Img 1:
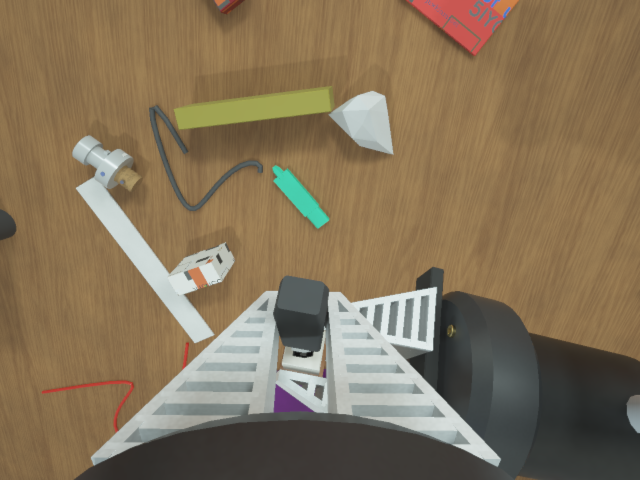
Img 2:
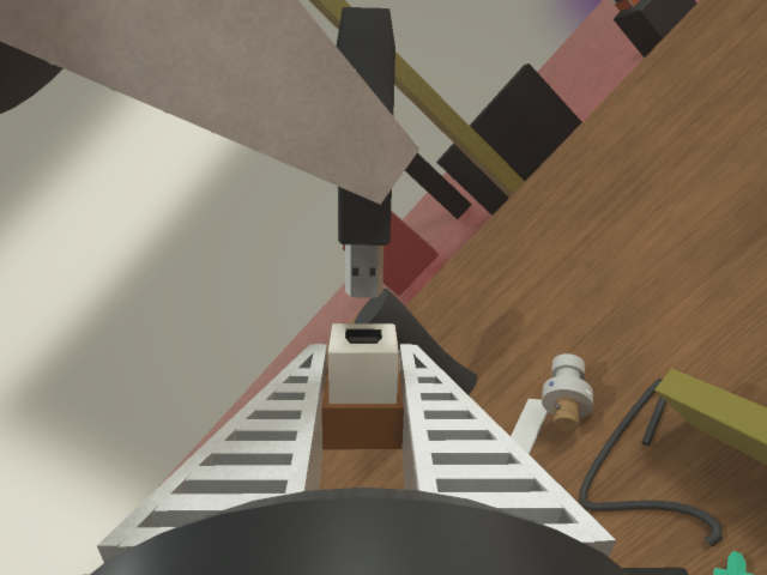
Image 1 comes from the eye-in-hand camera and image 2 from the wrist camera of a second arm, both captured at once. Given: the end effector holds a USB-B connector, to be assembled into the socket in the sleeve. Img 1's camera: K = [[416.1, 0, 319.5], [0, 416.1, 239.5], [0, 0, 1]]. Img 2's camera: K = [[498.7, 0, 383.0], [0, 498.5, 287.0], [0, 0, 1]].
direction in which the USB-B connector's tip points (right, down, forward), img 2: [-0.02, 0.94, 0.34]
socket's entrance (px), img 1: (304, 346)
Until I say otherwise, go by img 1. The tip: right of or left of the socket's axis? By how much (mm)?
0.0 mm
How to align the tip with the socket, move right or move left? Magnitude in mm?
0.0 mm
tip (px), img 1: (304, 340)
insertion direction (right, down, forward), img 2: [-0.02, 0.94, 0.35]
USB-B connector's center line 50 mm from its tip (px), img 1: (301, 299)
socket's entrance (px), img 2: (363, 336)
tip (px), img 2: (364, 291)
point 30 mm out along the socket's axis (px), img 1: (303, 328)
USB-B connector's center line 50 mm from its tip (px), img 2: (366, 34)
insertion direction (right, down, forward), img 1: [-0.03, 0.42, 0.91]
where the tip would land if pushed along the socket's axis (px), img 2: (363, 336)
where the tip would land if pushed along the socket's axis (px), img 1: (304, 346)
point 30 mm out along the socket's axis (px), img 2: (364, 202)
